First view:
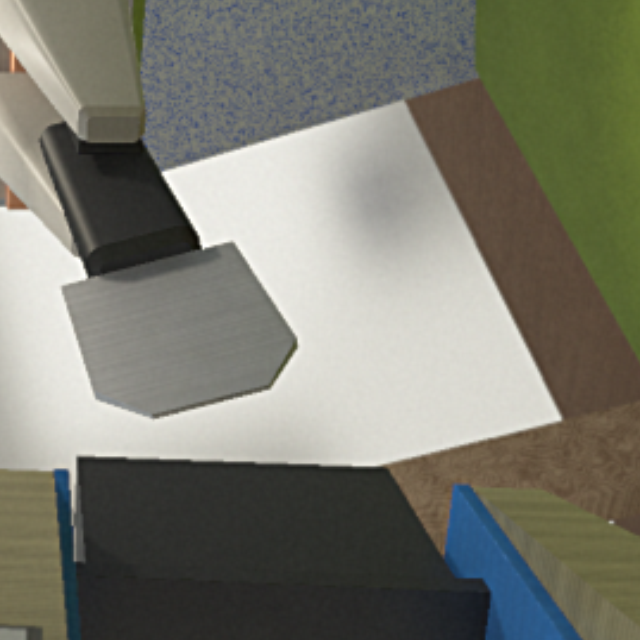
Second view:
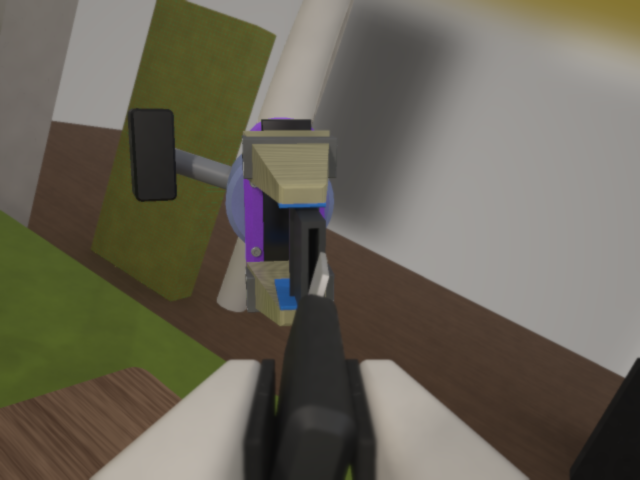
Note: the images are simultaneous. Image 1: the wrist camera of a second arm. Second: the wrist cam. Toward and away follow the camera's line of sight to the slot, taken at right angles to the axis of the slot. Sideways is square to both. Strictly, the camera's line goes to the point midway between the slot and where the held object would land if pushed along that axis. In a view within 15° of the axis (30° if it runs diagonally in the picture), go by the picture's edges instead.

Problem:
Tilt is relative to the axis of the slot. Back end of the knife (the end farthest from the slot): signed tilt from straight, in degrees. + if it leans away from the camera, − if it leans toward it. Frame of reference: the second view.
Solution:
-10°

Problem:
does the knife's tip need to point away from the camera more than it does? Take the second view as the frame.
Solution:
no

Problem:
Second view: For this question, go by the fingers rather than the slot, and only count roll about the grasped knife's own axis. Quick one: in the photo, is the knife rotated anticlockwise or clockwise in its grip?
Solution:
It's rotated clockwise in its grip.

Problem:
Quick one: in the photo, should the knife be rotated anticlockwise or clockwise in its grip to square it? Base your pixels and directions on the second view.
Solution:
It should be rotated anticlockwise in its grip.

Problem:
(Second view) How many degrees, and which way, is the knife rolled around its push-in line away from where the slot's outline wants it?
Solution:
15° clockwise.

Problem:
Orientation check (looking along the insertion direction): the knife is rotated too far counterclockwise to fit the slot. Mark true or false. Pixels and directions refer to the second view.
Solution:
False

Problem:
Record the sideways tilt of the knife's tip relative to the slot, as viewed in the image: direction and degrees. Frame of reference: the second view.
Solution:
Right, 5°
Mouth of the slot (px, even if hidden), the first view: (228, 494)
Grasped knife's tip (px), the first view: (211, 402)
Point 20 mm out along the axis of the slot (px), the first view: (203, 416)
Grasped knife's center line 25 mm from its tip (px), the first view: (166, 307)
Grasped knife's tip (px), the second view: (310, 290)
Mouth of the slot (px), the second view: (313, 270)
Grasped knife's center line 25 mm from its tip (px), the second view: (310, 314)
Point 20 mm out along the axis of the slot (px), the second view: (322, 292)
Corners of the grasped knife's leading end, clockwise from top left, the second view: (315, 267), (318, 267), (305, 313), (302, 313)
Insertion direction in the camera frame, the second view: [-0.14, -0.28, 0.95]
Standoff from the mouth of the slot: 17.2 mm
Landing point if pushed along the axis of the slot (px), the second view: (303, 272)
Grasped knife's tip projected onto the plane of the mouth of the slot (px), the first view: (234, 467)
